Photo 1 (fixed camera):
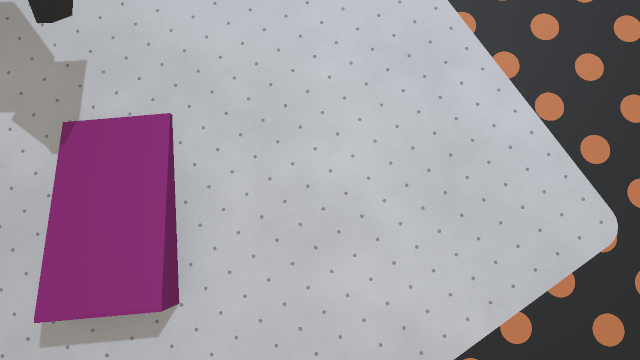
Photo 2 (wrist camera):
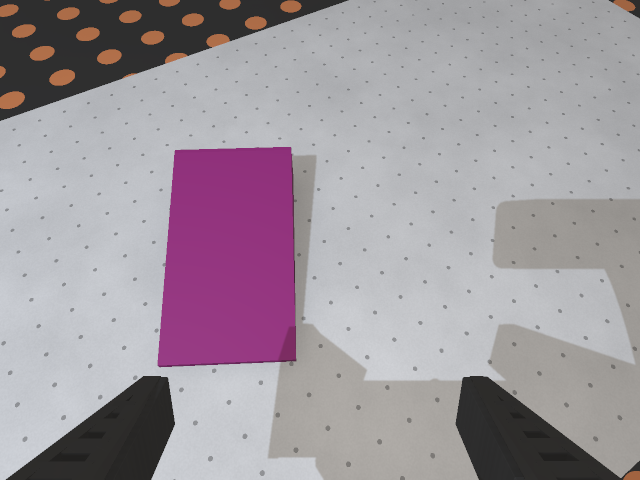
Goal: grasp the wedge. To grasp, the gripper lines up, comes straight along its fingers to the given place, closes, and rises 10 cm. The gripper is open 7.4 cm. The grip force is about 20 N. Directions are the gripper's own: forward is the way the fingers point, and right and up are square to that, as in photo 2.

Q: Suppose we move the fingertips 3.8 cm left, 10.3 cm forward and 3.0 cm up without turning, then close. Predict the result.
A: It's held firmly, and lifts cleanly.

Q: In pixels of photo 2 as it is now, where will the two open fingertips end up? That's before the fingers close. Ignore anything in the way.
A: (158, 192) and (314, 193)
